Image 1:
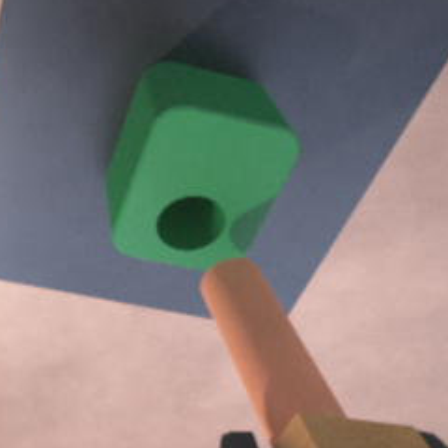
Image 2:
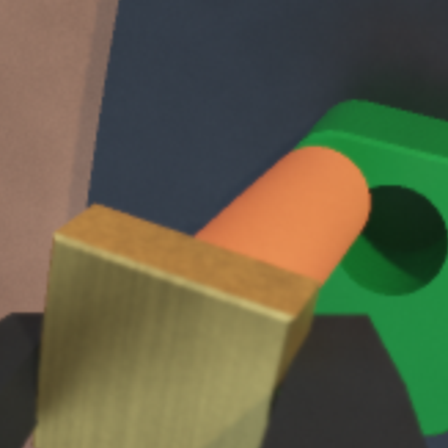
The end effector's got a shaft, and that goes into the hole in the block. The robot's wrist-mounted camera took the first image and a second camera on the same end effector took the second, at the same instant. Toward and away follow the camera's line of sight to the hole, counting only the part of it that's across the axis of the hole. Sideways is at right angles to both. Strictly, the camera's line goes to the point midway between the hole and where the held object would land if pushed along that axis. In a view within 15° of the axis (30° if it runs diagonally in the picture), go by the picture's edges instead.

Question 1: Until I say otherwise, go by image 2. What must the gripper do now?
Tilt the shaft's rear end 4.1° right and 4.2° towards the camera, pivoting on its tip. Move the shaft 14.5 mm right and 5.1 mm away from the camera. Then slide it straight in.
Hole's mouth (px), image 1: (190, 224)
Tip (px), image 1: (230, 281)
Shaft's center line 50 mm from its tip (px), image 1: (307, 430)
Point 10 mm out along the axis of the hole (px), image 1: (197, 245)
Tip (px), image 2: (317, 199)
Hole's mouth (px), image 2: (390, 241)
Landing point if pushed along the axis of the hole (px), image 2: (330, 179)
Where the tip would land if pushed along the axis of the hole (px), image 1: (220, 253)
